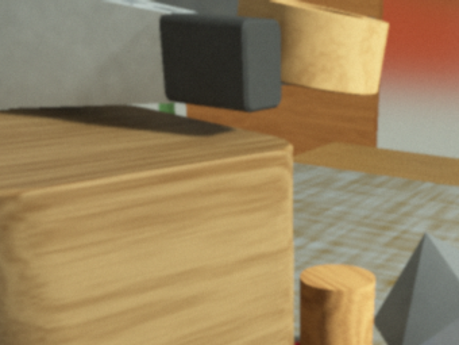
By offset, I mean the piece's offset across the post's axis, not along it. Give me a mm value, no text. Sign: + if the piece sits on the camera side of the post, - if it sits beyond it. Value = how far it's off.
9.4
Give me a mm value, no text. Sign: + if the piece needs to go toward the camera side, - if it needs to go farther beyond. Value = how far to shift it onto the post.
-9.4
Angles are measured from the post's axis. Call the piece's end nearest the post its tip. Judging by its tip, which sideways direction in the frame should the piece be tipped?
Right
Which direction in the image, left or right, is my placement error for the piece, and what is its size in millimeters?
Left, 6.5 mm
